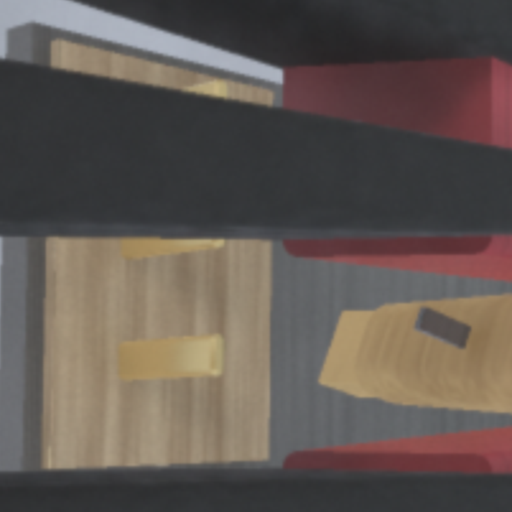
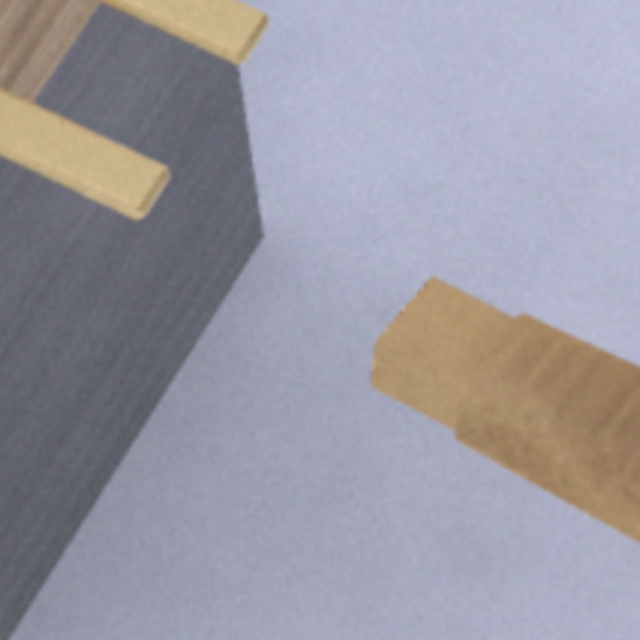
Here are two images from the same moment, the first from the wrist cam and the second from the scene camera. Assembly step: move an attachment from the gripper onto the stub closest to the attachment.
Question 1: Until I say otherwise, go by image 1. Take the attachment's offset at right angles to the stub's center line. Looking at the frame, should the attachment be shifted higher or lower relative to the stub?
Higher
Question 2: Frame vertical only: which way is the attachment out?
Toward the bottom
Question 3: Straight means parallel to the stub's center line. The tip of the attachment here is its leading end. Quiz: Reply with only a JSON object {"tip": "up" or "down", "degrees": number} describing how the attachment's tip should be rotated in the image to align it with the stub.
{"tip": "down", "degrees": 2}
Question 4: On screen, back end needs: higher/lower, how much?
Higher, 2°
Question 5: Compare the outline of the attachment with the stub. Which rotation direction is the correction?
Counterclockwise
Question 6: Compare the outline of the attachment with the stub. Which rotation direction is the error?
Clockwise
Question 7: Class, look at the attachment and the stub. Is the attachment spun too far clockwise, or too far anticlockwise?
clockwise
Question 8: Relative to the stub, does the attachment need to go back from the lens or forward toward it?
Forward toward the lens, 2 mm.
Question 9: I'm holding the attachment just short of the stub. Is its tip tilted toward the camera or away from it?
Away from the camera.
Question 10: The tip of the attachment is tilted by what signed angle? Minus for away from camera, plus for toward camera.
-3°
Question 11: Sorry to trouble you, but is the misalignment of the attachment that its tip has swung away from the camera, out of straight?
Yes
